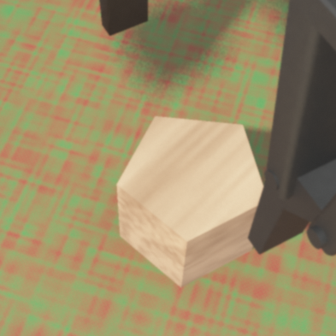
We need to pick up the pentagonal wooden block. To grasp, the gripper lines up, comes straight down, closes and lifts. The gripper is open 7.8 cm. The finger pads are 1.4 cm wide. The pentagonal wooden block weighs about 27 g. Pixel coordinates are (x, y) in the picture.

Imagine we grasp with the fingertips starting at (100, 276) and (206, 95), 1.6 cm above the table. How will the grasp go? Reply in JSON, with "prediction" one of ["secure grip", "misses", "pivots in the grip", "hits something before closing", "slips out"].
{"prediction": "secure grip"}
